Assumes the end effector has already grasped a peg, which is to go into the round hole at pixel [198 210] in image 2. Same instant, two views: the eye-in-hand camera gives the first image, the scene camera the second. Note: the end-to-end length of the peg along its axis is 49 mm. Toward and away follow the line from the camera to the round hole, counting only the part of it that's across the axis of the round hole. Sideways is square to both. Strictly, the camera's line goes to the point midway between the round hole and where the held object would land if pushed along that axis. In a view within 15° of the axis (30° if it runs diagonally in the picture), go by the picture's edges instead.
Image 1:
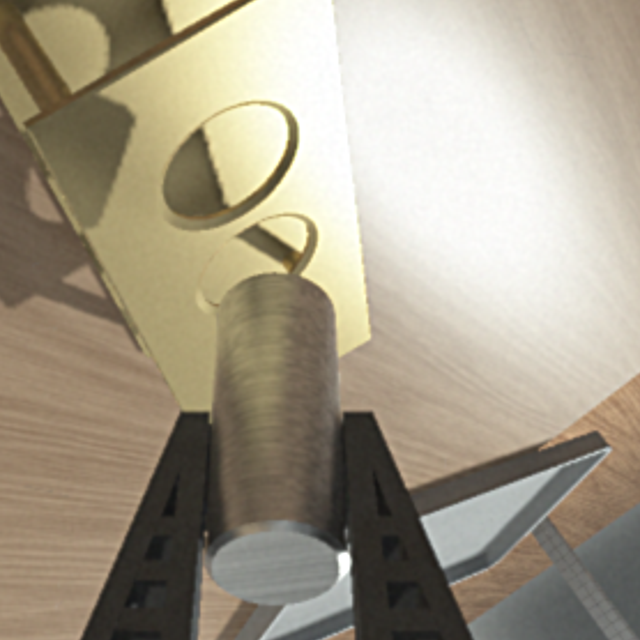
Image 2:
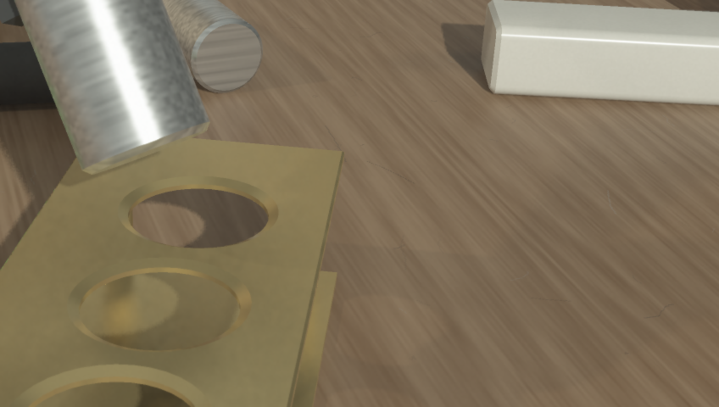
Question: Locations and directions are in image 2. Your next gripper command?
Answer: Tilt the peg's back end 21° right and 26° toward the camera, pivoting on its tip. Shift the peg 7 mm right and 15 mm away from the camera. Then push it straight in.
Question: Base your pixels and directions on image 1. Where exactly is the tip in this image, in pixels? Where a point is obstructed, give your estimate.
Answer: (276, 314)
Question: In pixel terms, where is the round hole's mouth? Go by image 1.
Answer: (229, 168)
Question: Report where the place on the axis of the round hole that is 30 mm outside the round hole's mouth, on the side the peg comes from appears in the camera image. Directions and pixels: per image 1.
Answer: (333, 314)
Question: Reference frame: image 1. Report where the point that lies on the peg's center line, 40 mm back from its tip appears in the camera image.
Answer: (276, 514)
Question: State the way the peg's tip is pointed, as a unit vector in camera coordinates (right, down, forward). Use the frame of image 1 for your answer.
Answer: [0.01, -0.78, 0.62]
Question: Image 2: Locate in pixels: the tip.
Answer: (149, 152)
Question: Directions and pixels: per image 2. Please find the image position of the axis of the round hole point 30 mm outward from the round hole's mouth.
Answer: (200, 26)
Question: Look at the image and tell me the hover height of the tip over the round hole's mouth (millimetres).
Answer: 17 mm
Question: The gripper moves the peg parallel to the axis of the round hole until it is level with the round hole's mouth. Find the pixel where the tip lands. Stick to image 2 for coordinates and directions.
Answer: (150, 256)
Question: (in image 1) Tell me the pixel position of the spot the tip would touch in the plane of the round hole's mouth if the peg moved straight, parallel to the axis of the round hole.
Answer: (225, 241)
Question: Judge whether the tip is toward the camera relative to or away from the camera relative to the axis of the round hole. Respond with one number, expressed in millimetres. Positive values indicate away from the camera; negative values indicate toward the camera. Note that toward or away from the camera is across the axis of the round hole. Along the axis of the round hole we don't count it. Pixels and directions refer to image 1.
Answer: 15
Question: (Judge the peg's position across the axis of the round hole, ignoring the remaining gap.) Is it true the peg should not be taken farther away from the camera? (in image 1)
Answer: Yes
